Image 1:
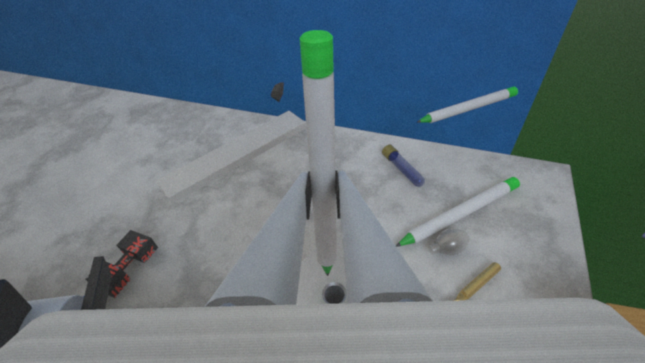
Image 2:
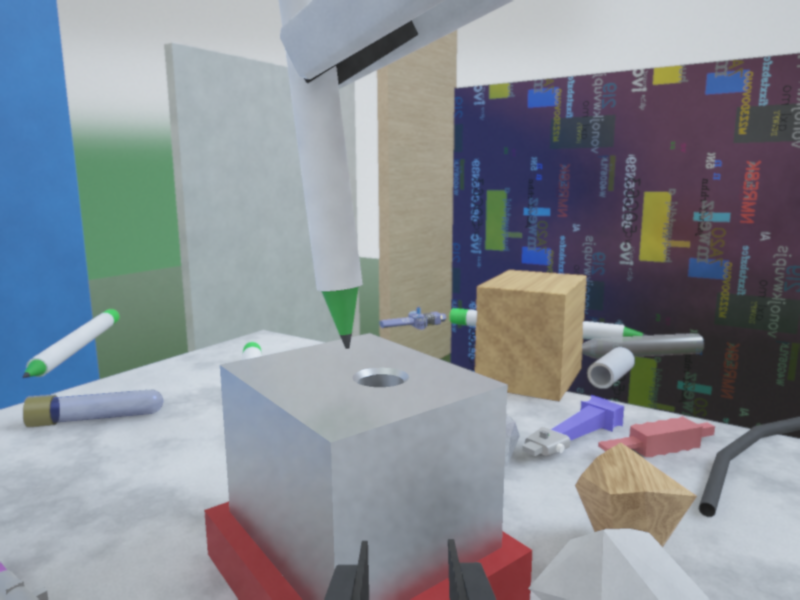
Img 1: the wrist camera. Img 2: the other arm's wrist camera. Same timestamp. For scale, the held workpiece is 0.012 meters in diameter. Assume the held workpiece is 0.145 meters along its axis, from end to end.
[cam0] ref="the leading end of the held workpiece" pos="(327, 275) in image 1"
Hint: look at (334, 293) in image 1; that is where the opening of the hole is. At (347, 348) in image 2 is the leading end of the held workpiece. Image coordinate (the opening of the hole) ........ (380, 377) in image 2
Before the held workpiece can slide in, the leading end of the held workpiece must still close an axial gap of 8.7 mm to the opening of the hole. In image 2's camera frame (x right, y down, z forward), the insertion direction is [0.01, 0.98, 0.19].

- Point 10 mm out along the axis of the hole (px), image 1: (333, 286)
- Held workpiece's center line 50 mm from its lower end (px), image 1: (324, 219)
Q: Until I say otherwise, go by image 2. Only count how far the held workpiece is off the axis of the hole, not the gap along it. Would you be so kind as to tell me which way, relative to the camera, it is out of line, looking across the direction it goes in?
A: Toward the camera
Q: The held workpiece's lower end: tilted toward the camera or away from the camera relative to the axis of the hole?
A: Toward
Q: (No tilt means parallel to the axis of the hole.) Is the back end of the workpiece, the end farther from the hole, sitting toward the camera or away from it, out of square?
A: Away from it
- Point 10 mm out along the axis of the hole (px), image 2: (380, 341)
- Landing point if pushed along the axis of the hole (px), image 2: (348, 379)
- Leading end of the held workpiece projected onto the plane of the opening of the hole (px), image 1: (328, 281)
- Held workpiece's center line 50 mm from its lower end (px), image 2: (323, 159)
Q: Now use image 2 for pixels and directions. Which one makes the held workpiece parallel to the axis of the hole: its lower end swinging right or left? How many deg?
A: Left, 5.8 deg
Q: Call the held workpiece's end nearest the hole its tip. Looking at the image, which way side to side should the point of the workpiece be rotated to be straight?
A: Left
